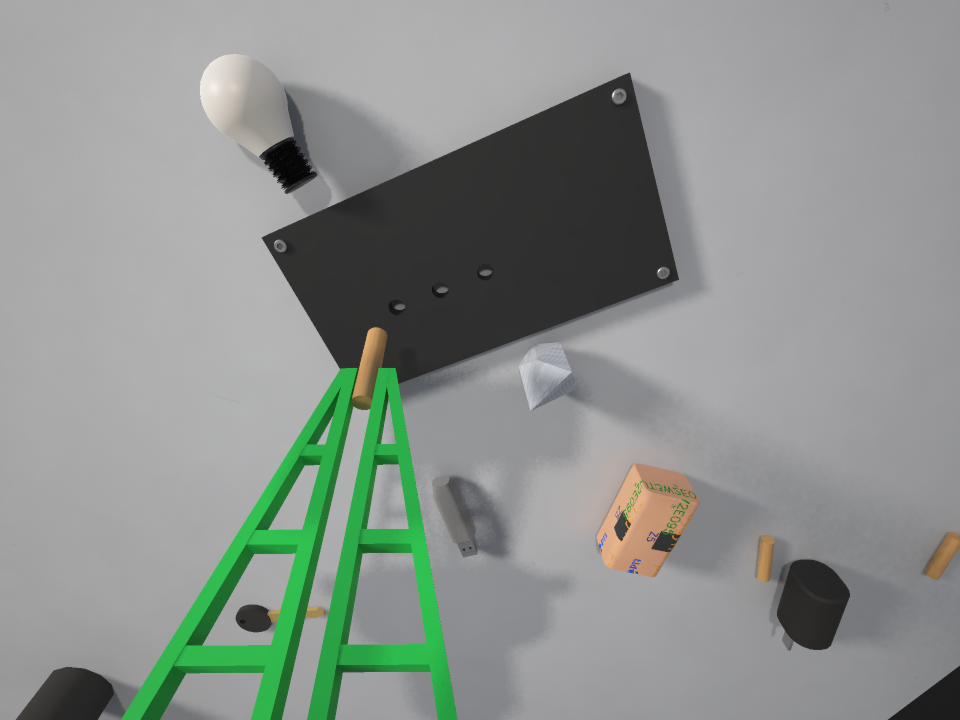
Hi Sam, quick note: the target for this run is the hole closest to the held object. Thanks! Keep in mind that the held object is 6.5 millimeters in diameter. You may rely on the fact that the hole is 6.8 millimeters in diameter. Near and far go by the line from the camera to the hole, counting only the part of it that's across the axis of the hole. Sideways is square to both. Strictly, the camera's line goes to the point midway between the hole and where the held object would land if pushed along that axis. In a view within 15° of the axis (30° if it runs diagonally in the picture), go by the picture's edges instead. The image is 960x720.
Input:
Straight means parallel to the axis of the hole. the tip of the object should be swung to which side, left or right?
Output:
right
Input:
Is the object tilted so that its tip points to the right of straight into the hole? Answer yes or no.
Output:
no
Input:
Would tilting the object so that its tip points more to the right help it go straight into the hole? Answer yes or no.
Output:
yes
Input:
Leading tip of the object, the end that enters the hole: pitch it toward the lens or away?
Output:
Away
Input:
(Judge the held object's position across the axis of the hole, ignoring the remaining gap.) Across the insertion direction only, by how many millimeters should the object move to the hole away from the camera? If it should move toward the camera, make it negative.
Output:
+4 mm
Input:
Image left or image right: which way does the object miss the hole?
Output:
Image left
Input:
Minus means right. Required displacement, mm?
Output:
-2 mm
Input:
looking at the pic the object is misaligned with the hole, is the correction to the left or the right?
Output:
to the right
